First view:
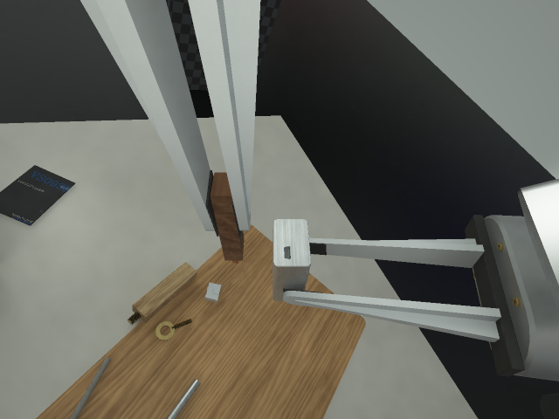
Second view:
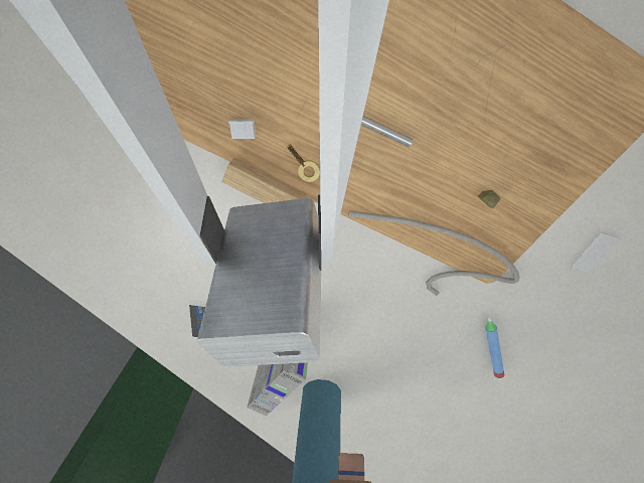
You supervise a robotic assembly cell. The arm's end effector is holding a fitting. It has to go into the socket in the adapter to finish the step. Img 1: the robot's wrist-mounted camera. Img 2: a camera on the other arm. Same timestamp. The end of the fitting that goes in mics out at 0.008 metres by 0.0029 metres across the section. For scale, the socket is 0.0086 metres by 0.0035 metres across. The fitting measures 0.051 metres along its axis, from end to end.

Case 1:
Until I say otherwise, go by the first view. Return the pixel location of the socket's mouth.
(287, 252)
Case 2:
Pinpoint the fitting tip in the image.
(236, 257)
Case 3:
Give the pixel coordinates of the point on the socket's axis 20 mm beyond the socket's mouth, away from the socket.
(289, 233)
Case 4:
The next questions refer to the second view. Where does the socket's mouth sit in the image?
(287, 353)
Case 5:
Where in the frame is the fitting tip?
(351, 453)
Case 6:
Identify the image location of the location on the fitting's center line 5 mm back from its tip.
(351, 472)
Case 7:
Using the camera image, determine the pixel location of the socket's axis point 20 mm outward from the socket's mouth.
(281, 425)
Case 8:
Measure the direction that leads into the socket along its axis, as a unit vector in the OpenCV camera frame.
[0.02, -0.77, 0.63]
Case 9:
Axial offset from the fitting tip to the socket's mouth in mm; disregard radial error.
22.7 mm
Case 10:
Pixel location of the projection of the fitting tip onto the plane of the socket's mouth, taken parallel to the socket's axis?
(349, 380)
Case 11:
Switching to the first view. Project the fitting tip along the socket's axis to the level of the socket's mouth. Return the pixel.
(239, 277)
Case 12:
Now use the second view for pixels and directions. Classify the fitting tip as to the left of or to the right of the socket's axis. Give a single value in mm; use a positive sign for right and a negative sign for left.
20.6
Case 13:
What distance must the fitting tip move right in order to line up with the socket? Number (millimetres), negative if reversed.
-20.6
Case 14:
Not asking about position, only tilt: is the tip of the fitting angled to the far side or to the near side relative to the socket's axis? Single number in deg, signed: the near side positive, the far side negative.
1
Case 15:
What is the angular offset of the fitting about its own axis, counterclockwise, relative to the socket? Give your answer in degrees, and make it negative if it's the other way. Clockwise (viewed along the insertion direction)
0
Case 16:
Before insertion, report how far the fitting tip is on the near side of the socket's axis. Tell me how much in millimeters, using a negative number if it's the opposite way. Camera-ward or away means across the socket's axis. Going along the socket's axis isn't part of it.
-23.4
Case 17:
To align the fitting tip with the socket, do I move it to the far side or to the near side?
Near side
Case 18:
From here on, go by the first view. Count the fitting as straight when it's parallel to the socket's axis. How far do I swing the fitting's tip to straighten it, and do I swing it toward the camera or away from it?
3°, away from the camera
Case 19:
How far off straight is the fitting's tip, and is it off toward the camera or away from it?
3°, toward the camera
